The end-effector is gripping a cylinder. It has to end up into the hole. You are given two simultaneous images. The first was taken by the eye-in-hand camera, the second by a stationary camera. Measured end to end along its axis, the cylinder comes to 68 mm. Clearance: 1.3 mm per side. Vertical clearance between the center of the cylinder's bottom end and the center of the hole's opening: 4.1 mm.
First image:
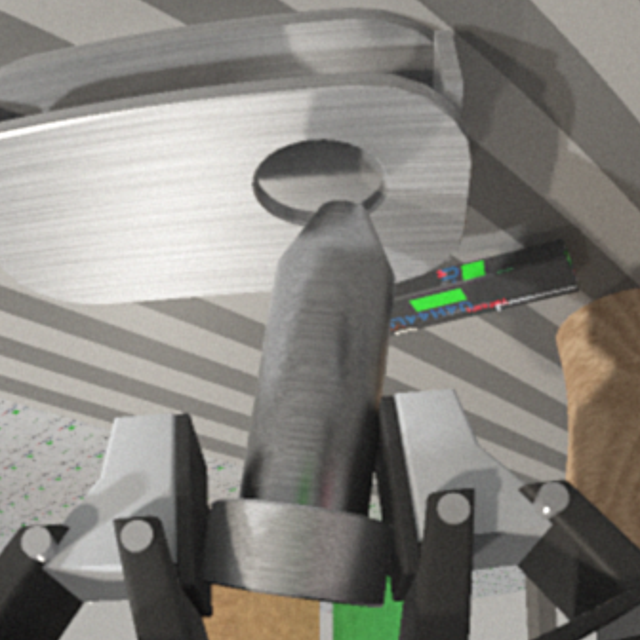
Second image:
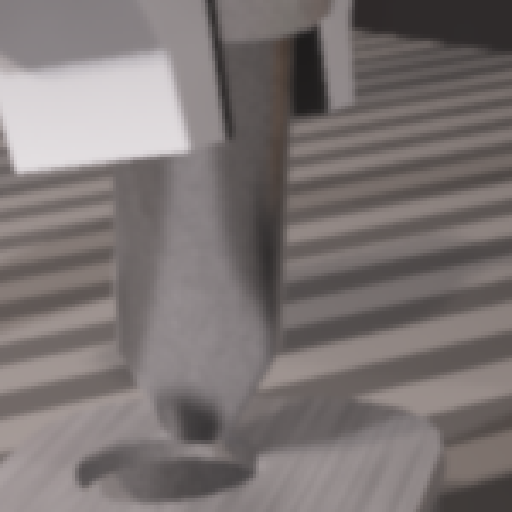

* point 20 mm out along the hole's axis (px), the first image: (321, 276)
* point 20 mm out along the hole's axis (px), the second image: (155, 318)
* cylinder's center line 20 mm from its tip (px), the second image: (199, 287)
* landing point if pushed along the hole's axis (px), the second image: (200, 455)
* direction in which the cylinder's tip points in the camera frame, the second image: [-0.01, 0.83, 0.56]
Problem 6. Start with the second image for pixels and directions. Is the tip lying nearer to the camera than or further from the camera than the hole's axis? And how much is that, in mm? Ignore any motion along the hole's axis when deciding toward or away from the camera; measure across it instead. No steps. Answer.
2.6 mm further
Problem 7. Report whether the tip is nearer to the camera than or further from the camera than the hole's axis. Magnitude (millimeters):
2.6 mm further
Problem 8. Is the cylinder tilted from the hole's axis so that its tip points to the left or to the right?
left
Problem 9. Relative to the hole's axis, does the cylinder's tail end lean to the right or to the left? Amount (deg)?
5 degrees right
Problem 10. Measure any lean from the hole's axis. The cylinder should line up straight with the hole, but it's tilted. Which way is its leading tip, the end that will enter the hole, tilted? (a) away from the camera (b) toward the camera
a
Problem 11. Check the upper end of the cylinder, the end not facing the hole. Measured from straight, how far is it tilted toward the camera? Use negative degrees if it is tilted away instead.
10°
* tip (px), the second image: (198, 426)
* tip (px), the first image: (343, 213)
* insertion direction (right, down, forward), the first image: [0.02, -0.92, 0.39]
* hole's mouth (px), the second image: (169, 465)
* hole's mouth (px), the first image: (320, 186)
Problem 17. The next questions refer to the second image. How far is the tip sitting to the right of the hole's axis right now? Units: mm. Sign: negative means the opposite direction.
4.2
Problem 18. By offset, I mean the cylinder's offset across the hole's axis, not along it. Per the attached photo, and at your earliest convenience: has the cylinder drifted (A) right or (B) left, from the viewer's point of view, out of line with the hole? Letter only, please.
A
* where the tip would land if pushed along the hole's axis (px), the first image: (343, 196)
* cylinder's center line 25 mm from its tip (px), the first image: (326, 339)
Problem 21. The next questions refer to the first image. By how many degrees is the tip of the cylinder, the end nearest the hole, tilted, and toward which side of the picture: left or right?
8° to the right
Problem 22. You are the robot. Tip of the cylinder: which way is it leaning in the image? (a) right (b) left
a
